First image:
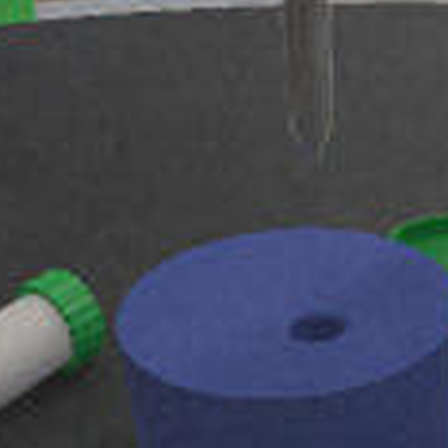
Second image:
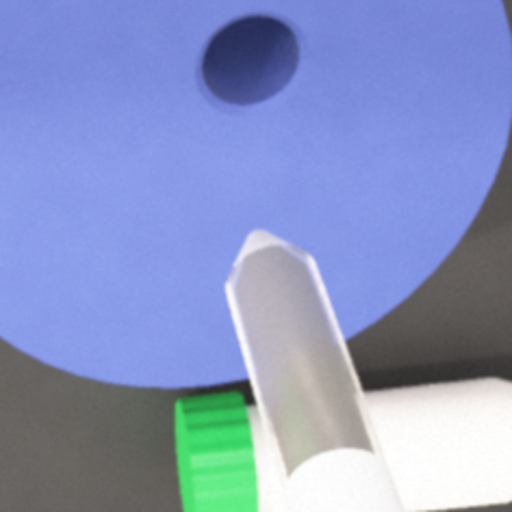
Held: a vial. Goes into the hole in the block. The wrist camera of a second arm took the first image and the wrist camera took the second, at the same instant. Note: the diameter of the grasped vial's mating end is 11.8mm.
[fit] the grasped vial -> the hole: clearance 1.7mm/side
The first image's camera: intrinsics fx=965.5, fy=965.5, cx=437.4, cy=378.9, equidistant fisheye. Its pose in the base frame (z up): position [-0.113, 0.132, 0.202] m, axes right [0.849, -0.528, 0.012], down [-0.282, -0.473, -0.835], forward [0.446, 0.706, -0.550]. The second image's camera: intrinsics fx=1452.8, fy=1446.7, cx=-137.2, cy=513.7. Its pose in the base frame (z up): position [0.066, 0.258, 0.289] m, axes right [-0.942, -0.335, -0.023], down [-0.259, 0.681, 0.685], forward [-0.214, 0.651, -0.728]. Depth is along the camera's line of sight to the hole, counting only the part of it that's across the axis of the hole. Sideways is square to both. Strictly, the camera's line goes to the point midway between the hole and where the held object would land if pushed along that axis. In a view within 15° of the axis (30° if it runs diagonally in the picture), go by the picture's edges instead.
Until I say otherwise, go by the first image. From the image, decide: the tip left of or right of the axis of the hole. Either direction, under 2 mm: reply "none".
none

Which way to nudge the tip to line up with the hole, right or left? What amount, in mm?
Left, 1 mm

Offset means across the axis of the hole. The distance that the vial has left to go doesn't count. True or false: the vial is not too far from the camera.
False

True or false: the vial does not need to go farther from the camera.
True
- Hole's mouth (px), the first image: (315, 325)
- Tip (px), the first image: (312, 161)
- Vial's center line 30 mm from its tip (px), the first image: (307, 47)
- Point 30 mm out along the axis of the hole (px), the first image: (309, 222)
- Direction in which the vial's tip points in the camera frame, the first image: [-0.01, 0.83, 0.55]
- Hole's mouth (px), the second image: (251, 65)
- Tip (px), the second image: (257, 238)
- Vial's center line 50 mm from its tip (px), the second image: (335, 480)
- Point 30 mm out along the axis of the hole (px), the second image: (288, 161)
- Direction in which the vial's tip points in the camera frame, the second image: [0.02, -0.68, 0.73]
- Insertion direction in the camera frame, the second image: [0.02, -0.68, 0.73]
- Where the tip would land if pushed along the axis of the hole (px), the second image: (209, 89)
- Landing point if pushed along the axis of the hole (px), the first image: (320, 311)
